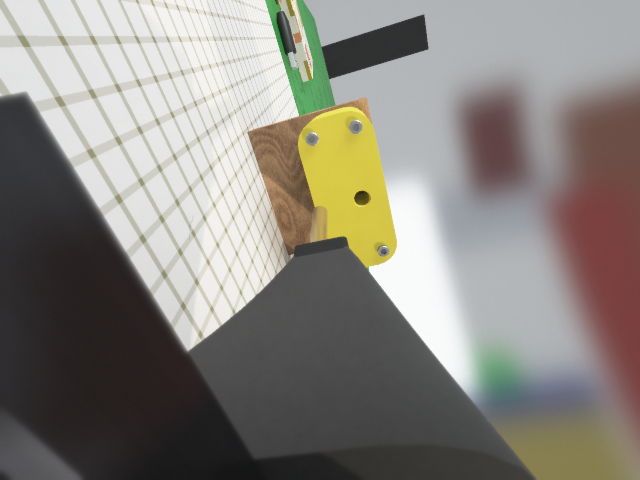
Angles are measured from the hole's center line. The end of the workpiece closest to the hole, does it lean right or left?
It leans left.

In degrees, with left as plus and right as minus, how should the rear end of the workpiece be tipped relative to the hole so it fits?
+3°

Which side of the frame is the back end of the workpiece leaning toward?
Right

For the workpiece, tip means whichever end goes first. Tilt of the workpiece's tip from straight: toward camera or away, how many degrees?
Toward, 8°

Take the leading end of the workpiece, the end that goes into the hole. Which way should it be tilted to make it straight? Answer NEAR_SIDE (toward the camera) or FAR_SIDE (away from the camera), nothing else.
FAR_SIDE

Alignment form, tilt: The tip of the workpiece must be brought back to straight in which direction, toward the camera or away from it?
The tip must be brought back 8° away from the camera.

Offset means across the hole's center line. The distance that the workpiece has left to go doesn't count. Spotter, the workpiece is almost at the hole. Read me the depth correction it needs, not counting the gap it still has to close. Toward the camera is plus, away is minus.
+3.0 mm

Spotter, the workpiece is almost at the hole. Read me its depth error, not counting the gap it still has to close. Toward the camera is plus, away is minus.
-3.0 mm

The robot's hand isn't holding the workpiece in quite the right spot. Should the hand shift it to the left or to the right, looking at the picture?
It should shift it to the right.

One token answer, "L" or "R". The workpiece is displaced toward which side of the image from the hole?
L

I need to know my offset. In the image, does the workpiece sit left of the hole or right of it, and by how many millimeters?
Left of it, 14.0 mm
